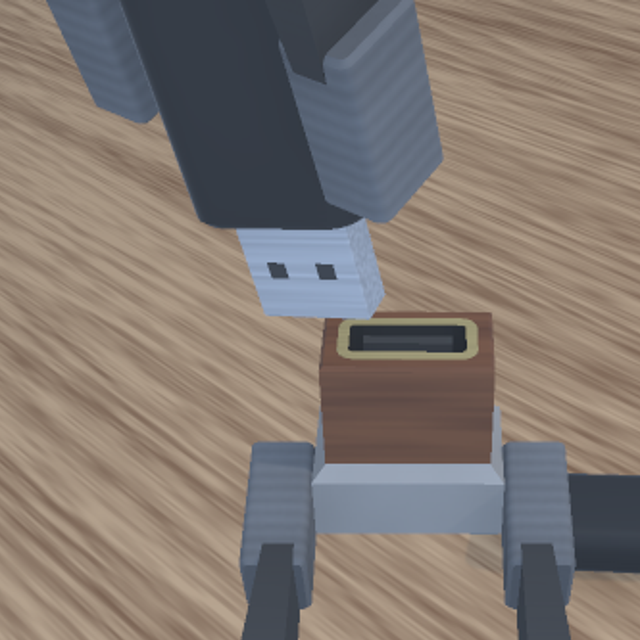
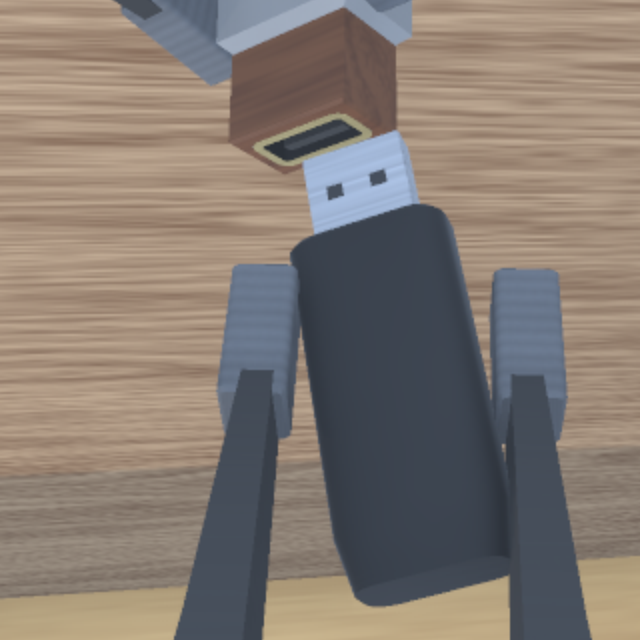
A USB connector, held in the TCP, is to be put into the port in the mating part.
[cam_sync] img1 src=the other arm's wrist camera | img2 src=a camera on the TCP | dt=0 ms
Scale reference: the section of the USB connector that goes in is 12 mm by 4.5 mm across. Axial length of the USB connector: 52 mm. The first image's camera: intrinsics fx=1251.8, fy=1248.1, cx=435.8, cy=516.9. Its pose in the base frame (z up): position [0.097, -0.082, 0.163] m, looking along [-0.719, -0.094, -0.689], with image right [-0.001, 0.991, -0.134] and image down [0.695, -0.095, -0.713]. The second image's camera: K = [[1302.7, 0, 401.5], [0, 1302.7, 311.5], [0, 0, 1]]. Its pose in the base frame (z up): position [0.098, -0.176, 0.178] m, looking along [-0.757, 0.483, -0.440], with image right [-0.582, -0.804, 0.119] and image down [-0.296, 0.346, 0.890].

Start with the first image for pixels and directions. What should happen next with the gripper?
Swing the USB connector's tail end 11° right, pivoting on its leading end. Twist it 19° counterclockwise, as seen from its tail end. Move the USB connector 8.4 mm right and 1.5 mm farther from the camera. Then guide it straight in.
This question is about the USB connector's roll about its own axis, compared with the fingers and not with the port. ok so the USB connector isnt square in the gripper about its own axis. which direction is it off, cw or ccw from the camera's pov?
ccw
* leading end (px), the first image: (325, 306)
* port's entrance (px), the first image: (407, 338)
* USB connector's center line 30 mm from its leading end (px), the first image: (237, 17)
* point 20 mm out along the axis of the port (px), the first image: (405, 166)
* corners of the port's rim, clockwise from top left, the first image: (350, 324), (466, 325), (466, 352), (347, 352)
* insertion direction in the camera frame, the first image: [-0.01, 0.72, 0.69]
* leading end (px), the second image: (355, 153)
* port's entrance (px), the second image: (312, 140)
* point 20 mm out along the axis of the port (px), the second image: (309, 289)
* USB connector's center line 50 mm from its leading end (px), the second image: (431, 559)
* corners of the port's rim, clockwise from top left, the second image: (261, 147), (339, 117), (364, 133), (286, 162)
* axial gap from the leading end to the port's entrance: 5.4 mm
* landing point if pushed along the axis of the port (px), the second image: (355, 113)
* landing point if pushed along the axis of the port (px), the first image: (328, 349)
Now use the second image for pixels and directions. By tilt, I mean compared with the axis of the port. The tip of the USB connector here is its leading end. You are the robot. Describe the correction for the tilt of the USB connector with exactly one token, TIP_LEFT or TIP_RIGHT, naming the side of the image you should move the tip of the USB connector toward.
TIP_RIGHT
